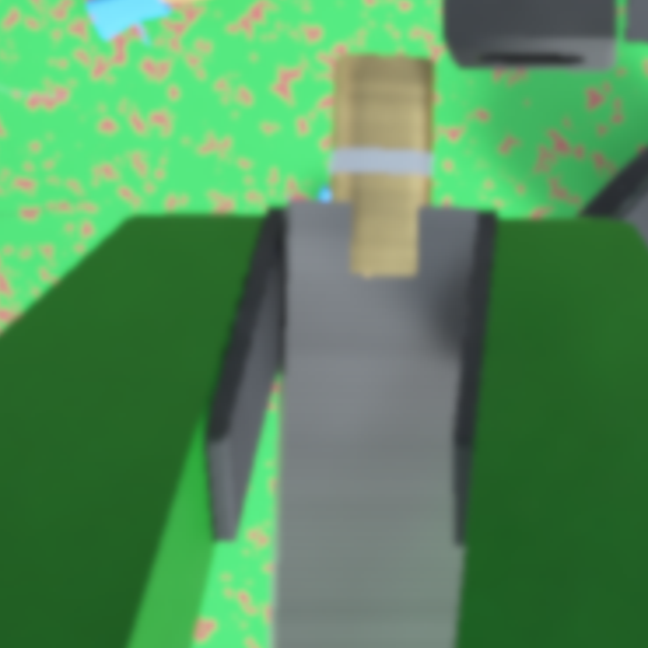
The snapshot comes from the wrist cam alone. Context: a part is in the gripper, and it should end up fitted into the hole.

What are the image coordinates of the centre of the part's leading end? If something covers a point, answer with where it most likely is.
(385, 59)
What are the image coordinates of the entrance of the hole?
(531, 59)
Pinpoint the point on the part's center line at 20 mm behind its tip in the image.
(370, 536)
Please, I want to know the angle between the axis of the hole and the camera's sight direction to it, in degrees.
80 degrees
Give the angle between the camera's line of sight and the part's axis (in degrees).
80 degrees
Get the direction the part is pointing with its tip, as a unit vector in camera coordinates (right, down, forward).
[0.01, -0.99, 0.17]
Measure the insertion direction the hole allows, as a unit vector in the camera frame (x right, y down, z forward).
[0.01, -0.99, 0.17]
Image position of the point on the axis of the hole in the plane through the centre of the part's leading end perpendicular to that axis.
(531, 63)
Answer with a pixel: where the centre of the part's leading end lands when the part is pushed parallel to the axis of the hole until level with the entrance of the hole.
(385, 56)
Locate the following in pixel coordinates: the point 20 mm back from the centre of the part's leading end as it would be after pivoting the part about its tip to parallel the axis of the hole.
(370, 536)
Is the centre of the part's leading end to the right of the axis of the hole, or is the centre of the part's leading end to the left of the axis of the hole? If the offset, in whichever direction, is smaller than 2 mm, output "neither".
left
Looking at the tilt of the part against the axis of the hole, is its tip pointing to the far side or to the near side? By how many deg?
0 degrees
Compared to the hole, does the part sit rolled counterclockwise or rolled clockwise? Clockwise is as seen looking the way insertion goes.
clockwise
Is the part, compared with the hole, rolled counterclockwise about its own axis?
no
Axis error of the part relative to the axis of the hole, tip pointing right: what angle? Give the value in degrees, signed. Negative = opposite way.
0
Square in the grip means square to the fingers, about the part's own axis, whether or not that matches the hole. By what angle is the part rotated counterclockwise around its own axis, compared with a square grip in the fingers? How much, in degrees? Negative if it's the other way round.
-14
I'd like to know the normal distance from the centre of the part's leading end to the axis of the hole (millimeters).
6.3 mm
